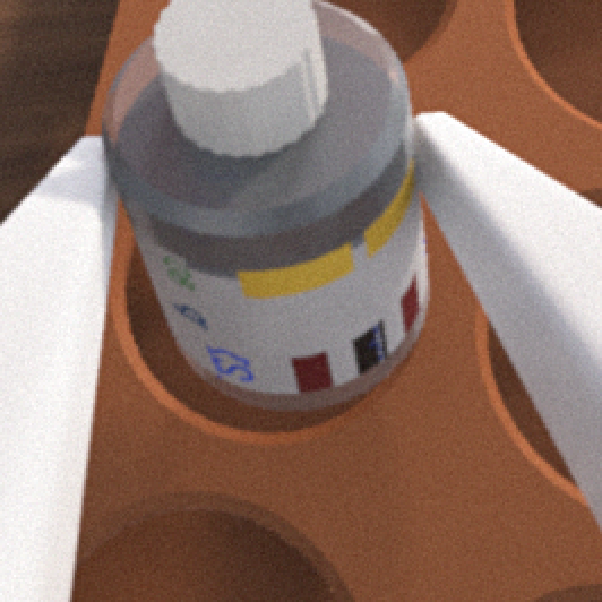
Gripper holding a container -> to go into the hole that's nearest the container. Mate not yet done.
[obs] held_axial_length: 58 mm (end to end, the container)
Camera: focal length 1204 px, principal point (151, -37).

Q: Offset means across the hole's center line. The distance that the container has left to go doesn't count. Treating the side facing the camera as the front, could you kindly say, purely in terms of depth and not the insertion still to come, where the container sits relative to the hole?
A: In front of it
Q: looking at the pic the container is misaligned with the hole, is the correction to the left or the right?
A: to the left
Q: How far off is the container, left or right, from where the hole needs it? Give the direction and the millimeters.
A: 4.5 mm right
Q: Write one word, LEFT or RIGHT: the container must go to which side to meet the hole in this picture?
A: LEFT
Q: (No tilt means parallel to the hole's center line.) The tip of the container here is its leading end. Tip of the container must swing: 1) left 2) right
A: 1
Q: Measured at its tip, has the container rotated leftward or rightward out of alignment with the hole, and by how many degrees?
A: Rightward, 4°
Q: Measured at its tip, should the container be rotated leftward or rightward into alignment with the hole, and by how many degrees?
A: Leftward, 4°
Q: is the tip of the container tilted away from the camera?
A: no
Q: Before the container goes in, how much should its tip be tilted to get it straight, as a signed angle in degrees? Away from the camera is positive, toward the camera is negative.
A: +16°
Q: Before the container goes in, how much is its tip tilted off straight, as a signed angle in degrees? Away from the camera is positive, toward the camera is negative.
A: -16°
